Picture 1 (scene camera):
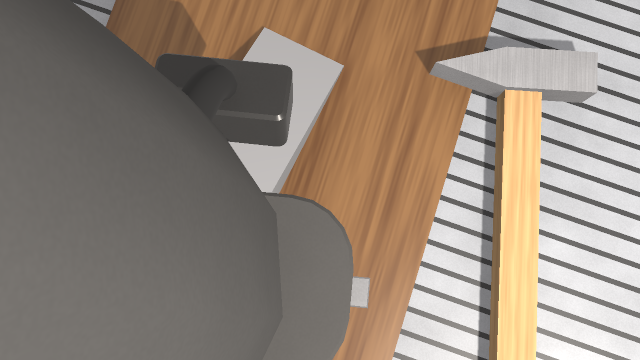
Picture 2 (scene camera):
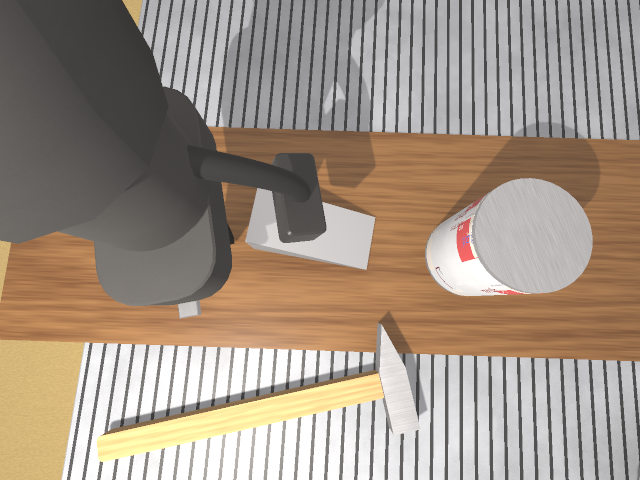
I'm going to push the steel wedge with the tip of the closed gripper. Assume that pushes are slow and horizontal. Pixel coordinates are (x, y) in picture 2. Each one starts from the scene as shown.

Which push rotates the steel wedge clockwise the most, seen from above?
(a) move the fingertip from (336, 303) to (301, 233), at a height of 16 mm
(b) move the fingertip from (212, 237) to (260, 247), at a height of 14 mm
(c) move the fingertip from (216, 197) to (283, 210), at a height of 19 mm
(c)

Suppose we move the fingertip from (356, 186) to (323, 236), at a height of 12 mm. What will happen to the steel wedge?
It slides, and turns clockwise by about 30° (seen from above).

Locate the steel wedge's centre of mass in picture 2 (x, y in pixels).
(298, 227)

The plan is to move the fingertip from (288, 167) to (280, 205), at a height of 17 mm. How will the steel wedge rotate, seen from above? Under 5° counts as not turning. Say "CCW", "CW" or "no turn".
CCW

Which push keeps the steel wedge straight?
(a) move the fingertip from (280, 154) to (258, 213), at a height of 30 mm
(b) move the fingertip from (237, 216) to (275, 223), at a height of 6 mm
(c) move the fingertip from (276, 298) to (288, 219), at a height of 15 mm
(b)

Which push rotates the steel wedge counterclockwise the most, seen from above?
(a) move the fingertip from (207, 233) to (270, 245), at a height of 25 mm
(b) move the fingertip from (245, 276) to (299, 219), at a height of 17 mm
(a)

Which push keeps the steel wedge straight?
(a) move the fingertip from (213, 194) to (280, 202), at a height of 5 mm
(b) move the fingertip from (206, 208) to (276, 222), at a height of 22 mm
(b)
